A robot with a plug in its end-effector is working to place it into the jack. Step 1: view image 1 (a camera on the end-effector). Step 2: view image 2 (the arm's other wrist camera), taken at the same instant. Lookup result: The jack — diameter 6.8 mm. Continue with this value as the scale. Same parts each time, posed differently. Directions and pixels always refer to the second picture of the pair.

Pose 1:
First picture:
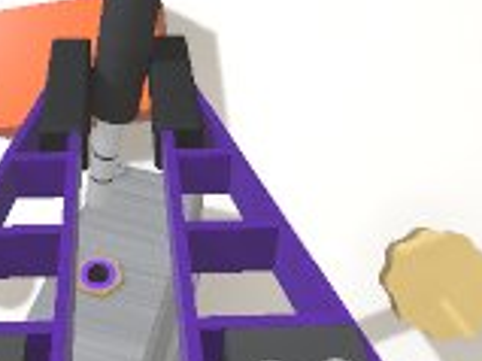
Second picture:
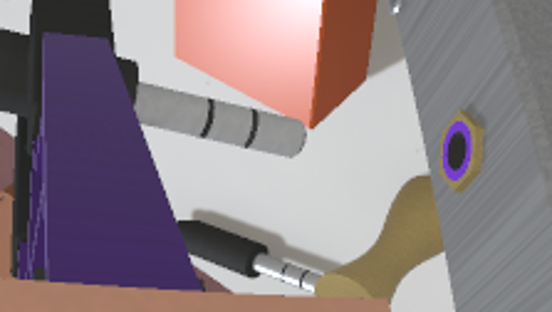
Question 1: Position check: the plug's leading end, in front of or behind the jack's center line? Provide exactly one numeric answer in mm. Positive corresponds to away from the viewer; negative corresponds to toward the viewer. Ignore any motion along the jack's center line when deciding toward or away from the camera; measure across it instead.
-1.1

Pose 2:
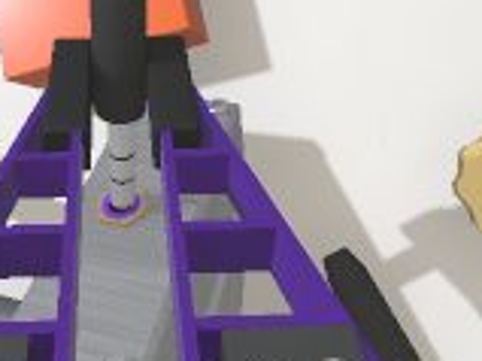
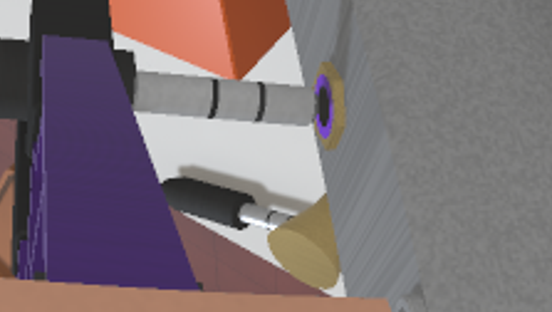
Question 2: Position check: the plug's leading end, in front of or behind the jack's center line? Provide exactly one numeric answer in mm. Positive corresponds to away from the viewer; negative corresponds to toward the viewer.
-1.5

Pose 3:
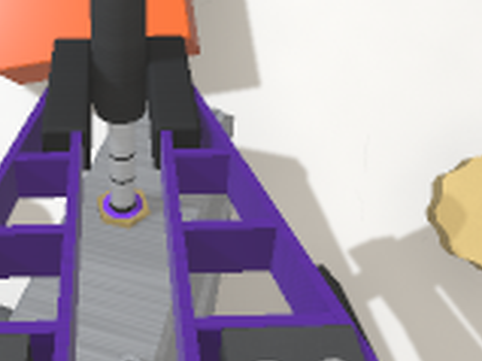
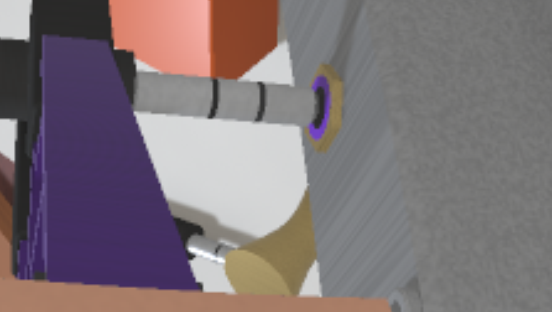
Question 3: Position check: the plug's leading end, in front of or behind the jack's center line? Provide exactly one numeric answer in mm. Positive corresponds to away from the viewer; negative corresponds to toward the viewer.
0.0

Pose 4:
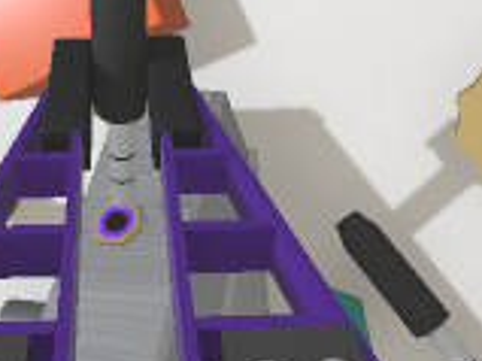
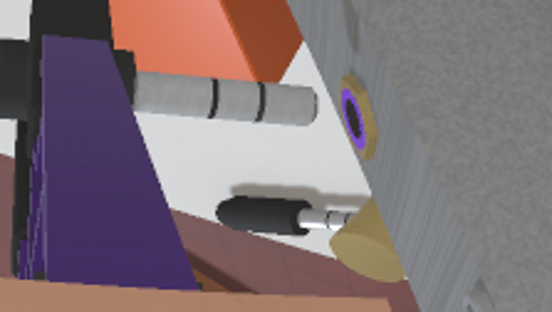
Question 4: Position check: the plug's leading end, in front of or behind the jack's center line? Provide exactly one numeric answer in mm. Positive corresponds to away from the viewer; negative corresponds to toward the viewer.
-2.4
